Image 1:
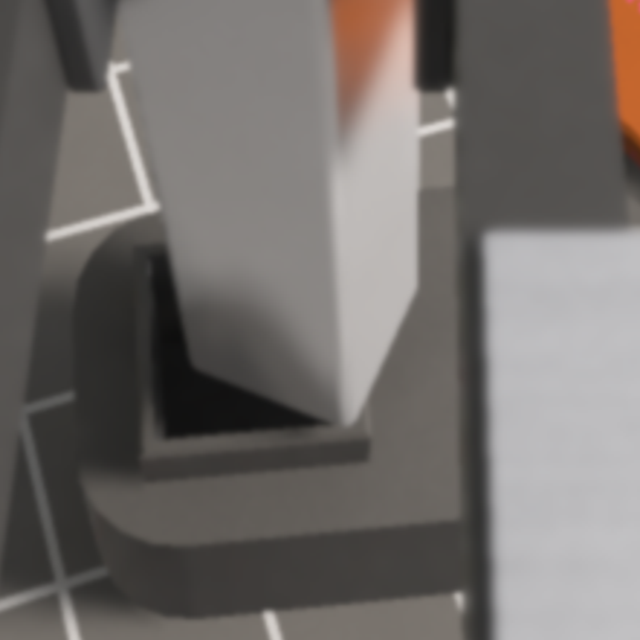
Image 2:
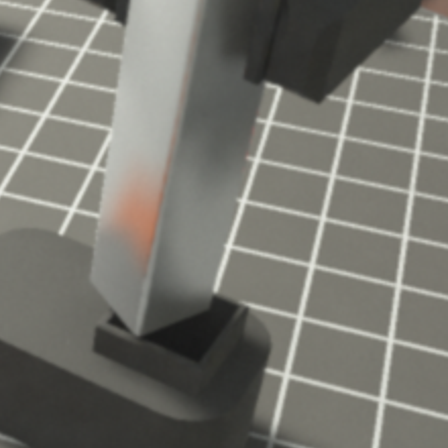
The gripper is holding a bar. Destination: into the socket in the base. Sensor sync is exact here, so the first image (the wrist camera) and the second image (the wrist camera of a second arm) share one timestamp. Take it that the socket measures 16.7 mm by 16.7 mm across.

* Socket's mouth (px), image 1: (249, 337)
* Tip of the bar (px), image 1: (305, 320)
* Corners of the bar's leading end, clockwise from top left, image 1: (264, 218), (421, 277), (350, 430), (186, 364)
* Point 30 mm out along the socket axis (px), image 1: (243, 172)
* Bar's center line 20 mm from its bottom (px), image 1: (293, 198)
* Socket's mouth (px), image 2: (173, 314)
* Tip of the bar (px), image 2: (149, 292)
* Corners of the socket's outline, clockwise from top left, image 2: (150, 269), (240, 305), (198, 363), (105, 323)
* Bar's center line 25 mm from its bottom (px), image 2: (171, 179)
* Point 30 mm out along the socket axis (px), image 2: (200, 167)
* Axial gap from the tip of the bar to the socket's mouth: 2.5 mm
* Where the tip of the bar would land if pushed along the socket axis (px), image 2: (147, 303)
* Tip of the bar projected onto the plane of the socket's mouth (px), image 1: (305, 332)
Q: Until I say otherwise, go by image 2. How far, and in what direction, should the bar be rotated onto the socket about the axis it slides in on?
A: 29 degrees counterclockwise
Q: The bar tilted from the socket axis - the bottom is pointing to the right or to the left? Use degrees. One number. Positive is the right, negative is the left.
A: -1
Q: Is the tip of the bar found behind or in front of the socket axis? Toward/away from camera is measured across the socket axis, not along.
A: Behind
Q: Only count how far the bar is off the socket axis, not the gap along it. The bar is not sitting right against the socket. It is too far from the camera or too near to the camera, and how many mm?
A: Too far from the camera, by 1.6 mm.
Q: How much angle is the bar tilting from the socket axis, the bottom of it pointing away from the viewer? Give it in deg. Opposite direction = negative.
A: 5
